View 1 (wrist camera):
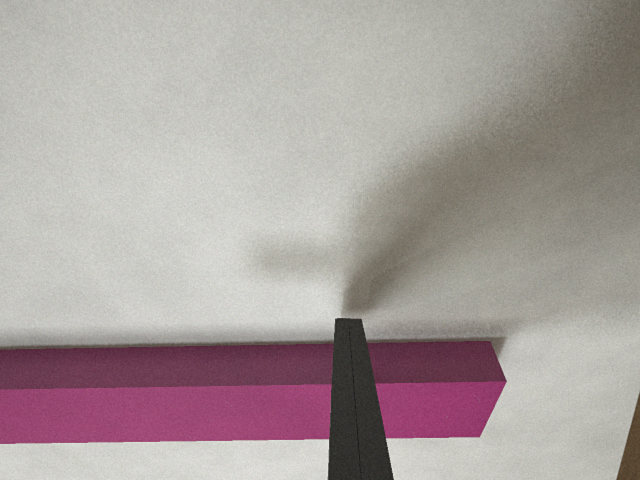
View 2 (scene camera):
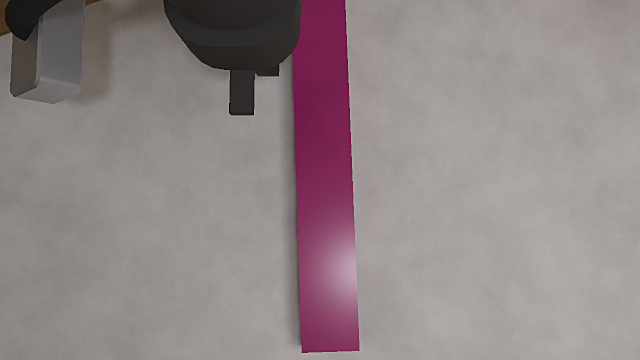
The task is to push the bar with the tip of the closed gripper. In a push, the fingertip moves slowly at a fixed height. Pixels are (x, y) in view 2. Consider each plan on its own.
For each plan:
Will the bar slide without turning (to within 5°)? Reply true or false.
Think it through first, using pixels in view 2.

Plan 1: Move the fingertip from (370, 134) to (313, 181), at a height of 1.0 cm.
Center of mass: (324, 169)
Looking along the push, its line passes 0.2 cm left of the center of mass.
That leaves almost no lever to turn it.
Answer: true

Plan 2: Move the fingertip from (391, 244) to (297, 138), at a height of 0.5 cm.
Center of mass: (324, 169)
Looking along the push, its line passes 0.1 cm right of the center of mass.
That leaves almost no lever to turn it.
Answer: true
